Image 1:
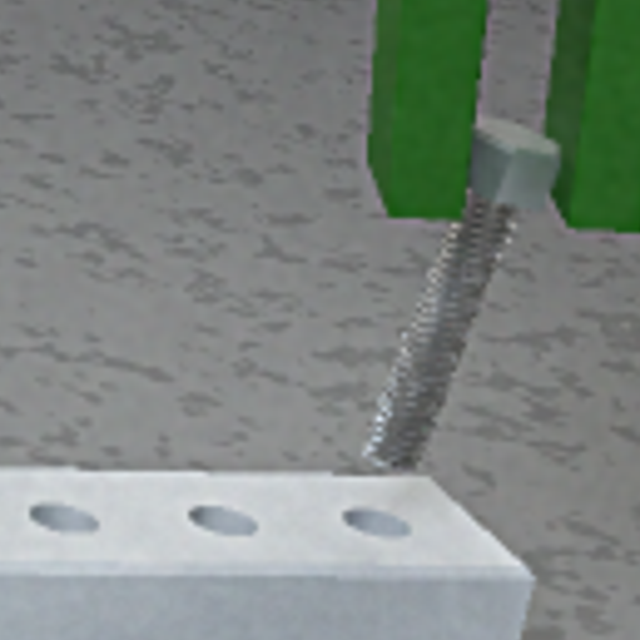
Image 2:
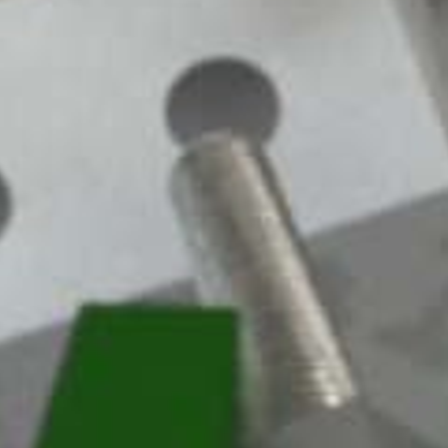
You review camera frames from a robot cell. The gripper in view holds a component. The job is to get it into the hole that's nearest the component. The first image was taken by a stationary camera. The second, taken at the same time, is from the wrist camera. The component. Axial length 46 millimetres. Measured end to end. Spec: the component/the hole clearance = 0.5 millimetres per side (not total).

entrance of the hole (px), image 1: (377, 523)
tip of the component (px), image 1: (388, 459)
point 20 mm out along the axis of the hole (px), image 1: (408, 382)
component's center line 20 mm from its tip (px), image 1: (442, 322)
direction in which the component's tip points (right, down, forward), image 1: [-0.29, 0.91, 0.29]
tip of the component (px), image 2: (219, 178)
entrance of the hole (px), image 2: (222, 110)
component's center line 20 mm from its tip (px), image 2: (271, 325)
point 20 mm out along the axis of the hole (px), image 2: (231, 242)
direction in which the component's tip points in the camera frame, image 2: [-0.16, -0.30, 0.94]
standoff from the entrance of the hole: 9.4 mm
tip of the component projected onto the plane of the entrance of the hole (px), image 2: (216, 119)
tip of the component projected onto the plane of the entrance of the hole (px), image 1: (374, 525)

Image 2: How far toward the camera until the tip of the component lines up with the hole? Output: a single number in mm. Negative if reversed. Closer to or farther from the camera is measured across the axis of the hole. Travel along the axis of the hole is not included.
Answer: 0.8

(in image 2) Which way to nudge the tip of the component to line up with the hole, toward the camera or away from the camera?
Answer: toward

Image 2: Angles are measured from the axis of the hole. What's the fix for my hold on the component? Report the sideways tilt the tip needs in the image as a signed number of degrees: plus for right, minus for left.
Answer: 8°

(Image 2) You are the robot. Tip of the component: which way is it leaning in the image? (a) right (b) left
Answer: b

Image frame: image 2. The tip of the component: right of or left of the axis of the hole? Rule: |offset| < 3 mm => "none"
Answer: none

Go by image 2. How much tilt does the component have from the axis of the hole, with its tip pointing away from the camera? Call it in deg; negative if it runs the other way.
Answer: -1
